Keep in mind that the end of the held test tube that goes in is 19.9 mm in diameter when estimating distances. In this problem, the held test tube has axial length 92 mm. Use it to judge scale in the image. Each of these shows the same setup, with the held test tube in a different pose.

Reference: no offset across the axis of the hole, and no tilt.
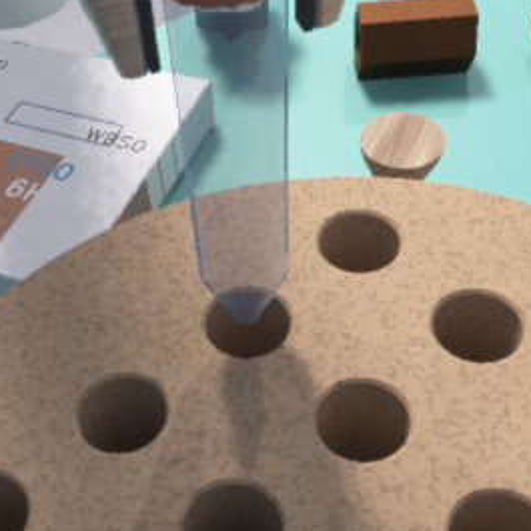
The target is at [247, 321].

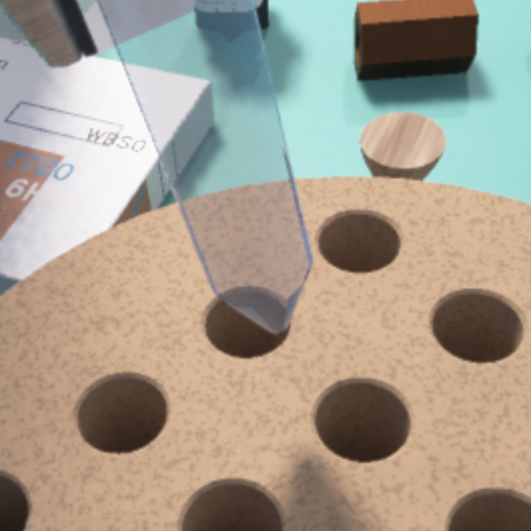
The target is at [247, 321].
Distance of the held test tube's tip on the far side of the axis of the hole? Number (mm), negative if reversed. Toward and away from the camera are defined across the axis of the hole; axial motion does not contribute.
-18.7

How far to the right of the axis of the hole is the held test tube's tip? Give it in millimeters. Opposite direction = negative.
6.5

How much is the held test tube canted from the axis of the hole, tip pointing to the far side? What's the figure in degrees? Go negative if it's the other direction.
0.8
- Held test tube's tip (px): [277, 323]
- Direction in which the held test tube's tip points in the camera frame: [0.25, 0.53, 0.81]
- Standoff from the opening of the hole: 21.9 mm

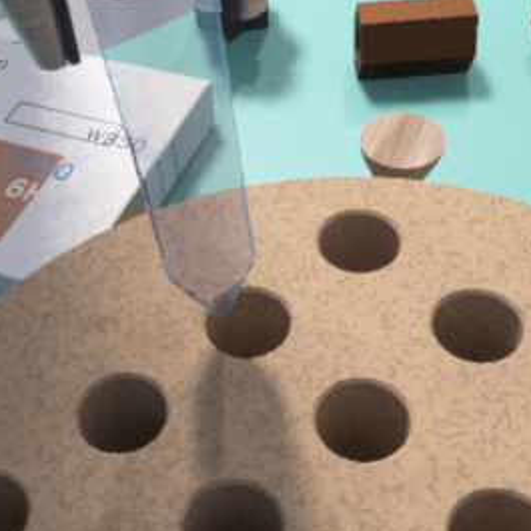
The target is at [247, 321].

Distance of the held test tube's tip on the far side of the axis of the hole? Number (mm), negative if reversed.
-0.7

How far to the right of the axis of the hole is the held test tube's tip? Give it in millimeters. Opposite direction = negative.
-6.0

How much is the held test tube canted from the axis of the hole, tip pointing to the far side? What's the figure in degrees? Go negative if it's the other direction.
0.7
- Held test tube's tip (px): [220, 309]
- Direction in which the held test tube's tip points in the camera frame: [0.15, 0.53, 0.83]
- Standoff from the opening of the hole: 6.3 mm

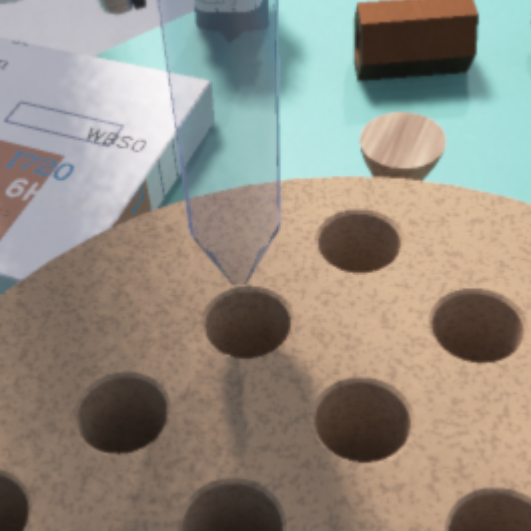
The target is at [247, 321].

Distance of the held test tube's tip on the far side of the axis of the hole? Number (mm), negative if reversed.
5.0

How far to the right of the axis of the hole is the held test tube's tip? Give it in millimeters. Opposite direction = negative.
-1.2

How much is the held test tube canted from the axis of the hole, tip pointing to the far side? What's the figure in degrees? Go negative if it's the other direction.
-0.1
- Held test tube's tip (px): [239, 277]
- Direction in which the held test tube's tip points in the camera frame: [0.08, 0.55, 0.83]
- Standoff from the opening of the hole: 10.0 mm
